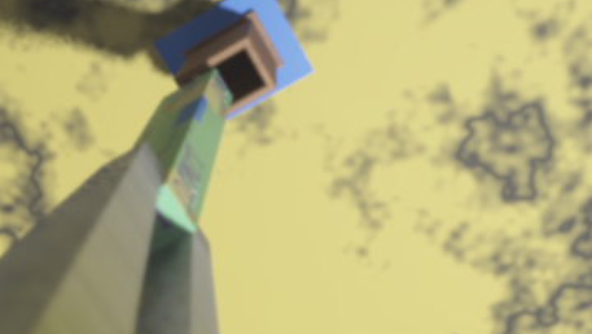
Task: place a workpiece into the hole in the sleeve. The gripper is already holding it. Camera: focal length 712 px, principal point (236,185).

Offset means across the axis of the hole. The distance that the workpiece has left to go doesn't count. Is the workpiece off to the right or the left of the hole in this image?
The left

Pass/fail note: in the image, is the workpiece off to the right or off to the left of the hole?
Off to the left

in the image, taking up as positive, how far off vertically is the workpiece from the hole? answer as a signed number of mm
-2.6 mm

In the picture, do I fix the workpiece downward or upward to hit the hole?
Fix it upward in the picture.

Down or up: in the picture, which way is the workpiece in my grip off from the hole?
down

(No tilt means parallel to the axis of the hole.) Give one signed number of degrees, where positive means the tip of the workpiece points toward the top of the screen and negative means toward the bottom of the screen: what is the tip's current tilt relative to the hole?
2

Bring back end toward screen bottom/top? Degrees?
Toward screen top, 2°
